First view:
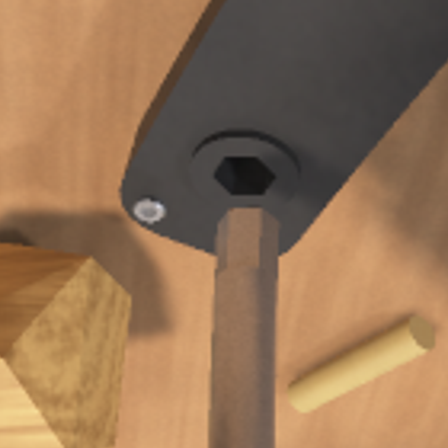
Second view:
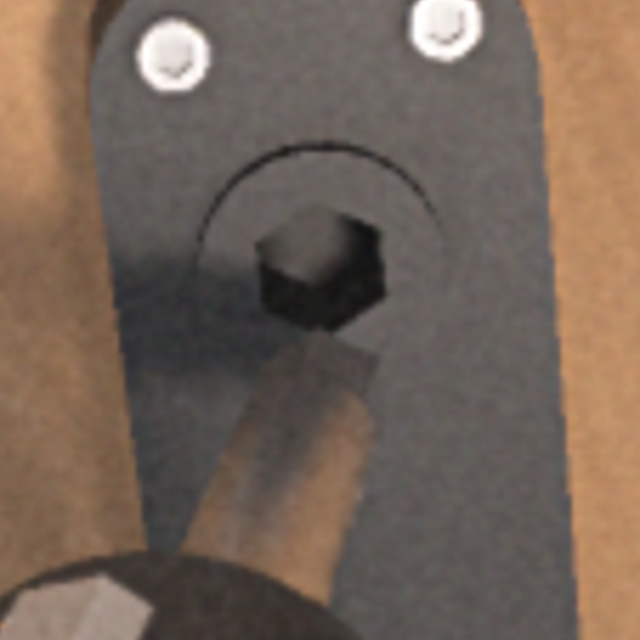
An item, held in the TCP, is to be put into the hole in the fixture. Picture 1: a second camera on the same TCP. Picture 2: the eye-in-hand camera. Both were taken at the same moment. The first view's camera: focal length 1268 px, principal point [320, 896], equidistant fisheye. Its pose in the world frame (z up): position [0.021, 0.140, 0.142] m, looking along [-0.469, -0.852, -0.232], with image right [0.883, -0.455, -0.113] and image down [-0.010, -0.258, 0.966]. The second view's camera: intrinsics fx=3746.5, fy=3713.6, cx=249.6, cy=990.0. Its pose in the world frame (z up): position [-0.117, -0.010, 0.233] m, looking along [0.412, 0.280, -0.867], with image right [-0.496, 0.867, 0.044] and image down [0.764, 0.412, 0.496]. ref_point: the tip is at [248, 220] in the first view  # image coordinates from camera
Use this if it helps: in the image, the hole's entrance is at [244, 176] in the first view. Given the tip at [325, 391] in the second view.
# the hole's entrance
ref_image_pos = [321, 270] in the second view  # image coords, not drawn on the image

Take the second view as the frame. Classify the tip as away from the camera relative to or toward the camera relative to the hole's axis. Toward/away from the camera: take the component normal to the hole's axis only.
away
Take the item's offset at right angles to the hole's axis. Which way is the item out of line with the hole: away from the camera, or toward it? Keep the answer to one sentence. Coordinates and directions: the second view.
It is out of line away from the camera.
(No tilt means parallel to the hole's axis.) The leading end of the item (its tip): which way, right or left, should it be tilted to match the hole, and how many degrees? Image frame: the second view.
Left, 9°
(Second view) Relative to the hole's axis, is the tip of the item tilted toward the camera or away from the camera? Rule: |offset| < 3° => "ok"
away
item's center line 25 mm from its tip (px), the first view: [242, 384]
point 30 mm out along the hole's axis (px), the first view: [209, 340]
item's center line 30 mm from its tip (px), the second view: [261, 557]
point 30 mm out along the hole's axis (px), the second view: [354, 450]
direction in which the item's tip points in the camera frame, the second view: [0.13, -0.43, 0.89]
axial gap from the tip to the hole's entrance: 11.3 mm
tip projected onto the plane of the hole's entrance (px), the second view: [313, 326]
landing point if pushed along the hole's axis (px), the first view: [260, 163]
